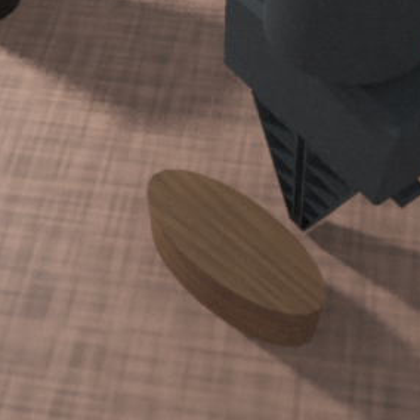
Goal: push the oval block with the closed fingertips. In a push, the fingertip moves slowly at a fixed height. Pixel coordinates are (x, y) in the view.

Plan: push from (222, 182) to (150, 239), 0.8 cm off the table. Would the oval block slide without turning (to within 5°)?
No.

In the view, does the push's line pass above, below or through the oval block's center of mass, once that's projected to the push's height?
Above it

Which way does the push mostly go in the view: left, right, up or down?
left
